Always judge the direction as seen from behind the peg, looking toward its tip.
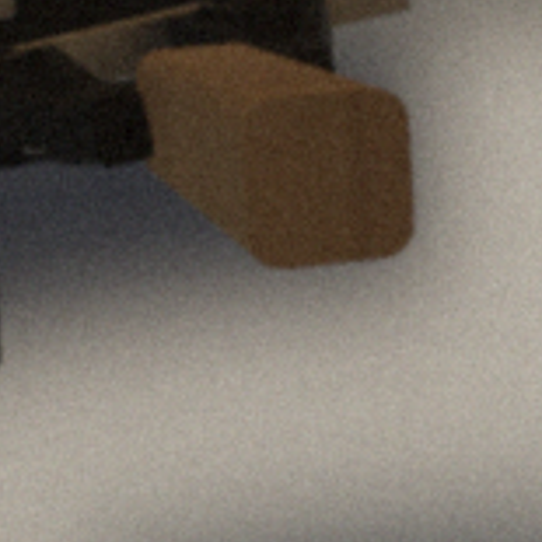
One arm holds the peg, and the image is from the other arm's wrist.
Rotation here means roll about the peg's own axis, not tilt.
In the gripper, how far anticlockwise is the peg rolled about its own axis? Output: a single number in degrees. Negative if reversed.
+9
